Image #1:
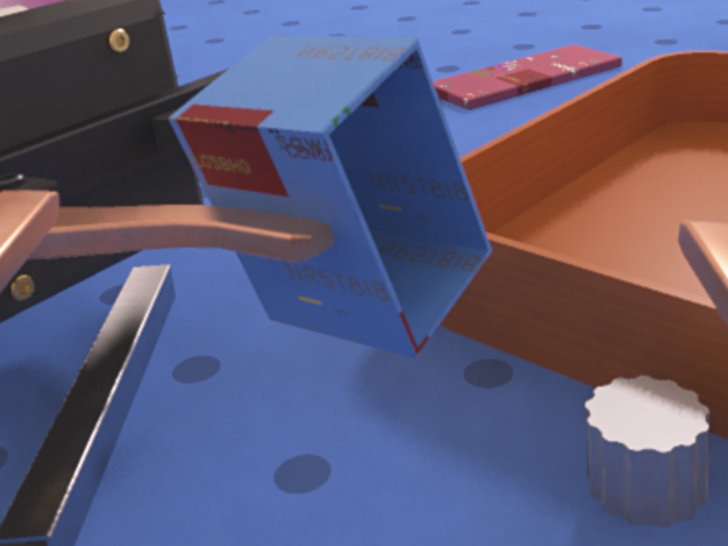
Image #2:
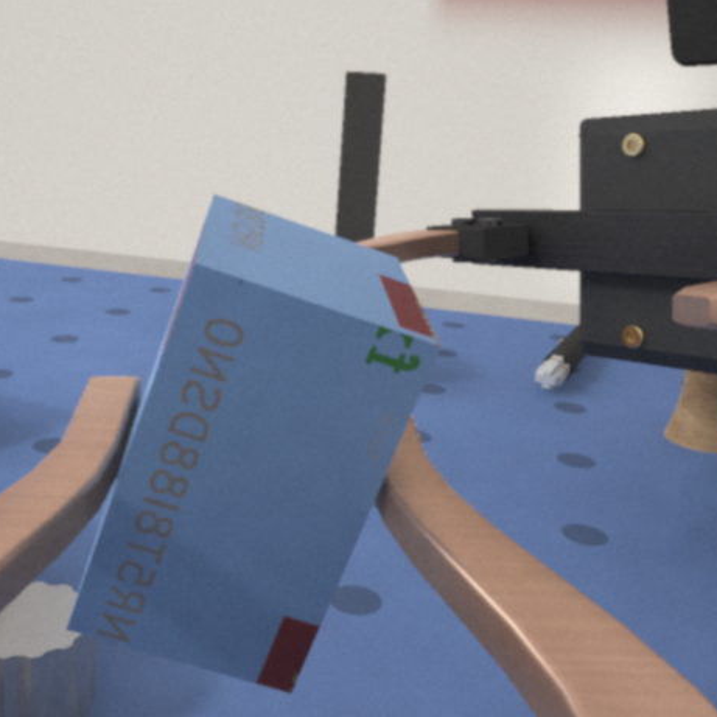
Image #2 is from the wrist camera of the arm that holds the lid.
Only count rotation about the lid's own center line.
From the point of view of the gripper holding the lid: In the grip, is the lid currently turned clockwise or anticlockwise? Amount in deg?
clockwise, 17°
